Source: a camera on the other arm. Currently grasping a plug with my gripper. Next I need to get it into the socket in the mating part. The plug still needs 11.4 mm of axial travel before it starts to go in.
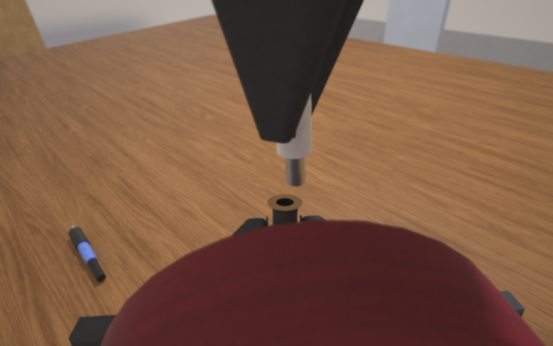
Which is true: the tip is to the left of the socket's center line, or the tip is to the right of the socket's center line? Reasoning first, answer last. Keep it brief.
Tip at [296, 183], socket at [284, 202]
Gap along the axis ≈ 11.4 mm
Pushed straight in, it lands at [295, 217]
Its miss has a component of 10.8 px to the right
Scale that way ≈ 3.15 px/mm
Offset = 10.8 / 3.15 = 3.4 mm
=> right

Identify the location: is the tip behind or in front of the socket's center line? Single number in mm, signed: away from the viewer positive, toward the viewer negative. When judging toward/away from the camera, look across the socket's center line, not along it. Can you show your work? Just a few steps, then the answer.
Tip at [296, 183], socket at [284, 202]
Gap along the axis ≈ 11.4 mm
Pushed straight in, it lands at [295, 217]
Its miss has a component of 15.0 px toward the viewer
Scale that way ≈ 1.53 px/mm
Offset = 15.0 / 1.53 = 9.8 mm
=> -9.8

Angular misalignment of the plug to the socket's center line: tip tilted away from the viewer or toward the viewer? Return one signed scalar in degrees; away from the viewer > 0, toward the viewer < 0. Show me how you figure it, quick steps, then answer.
If it were straight, the plug would be seen about 66° from end-on
It's seen about 55° from end-on
Its back end leans 66 - 55 = 11° toward the viewer, so its tip points away from the viewer
=> 11

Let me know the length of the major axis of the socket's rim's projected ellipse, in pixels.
18 px

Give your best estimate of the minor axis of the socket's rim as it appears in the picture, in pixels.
8 px

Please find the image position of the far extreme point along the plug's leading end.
[295, 179]

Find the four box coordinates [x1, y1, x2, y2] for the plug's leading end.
[289, 179, 302, 186]

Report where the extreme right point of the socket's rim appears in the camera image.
[293, 202]

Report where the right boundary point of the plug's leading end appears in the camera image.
[302, 182]

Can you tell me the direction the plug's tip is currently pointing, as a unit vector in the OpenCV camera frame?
[0.07, 0.83, 0.55]

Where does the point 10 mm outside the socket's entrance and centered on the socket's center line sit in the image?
[284, 174]
